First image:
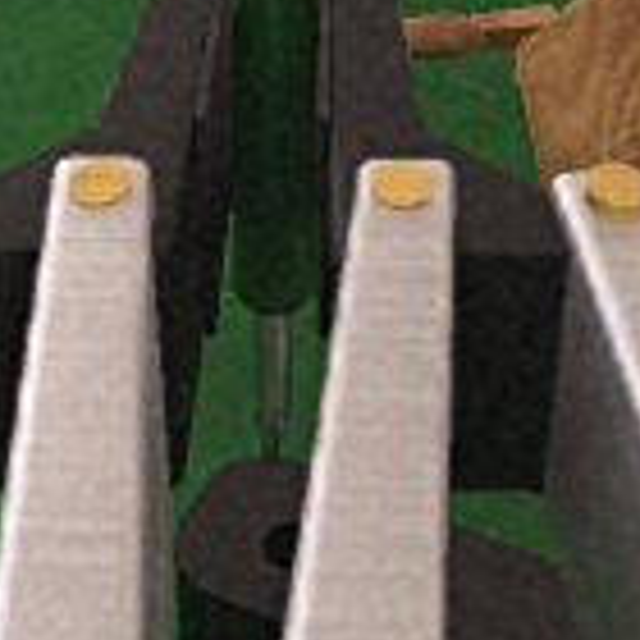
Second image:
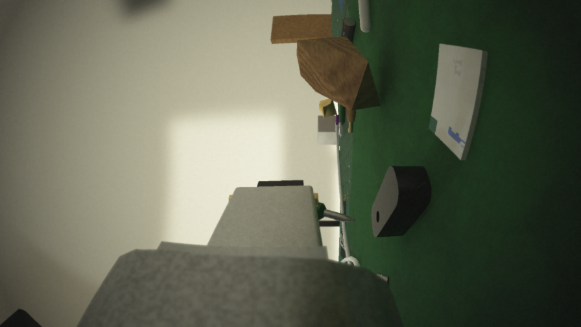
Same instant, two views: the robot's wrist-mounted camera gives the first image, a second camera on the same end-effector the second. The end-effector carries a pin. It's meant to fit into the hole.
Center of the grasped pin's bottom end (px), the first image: (270, 471)
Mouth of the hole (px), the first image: (289, 545)
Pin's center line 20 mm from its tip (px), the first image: (274, 269)
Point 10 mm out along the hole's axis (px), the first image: (288, 472)
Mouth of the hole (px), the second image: (377, 216)
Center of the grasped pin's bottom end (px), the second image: (355, 221)
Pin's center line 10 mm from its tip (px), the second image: (336, 216)
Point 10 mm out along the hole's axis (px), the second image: (358, 217)
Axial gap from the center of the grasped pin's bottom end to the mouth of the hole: 11 mm
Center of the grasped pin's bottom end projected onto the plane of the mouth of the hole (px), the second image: (377, 220)
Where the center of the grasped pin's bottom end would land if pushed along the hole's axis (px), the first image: (272, 553)
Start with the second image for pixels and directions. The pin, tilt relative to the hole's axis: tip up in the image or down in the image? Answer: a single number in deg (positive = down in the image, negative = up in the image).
+15
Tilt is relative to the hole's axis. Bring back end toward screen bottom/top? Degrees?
Toward screen bottom, 15°
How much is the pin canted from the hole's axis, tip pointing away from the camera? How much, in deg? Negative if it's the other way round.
-18
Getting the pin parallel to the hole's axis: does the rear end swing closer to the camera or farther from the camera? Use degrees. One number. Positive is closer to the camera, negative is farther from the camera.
+18
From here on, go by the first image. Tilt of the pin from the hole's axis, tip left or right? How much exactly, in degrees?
2° left
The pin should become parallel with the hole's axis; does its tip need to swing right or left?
Right
